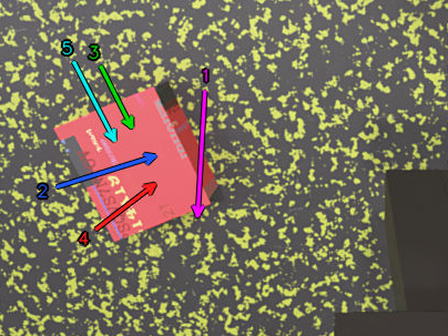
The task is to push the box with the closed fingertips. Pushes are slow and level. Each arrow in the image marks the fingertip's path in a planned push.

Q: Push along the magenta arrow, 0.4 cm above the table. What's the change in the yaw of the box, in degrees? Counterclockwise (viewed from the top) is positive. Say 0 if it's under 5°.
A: -25

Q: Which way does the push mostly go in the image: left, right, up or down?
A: down
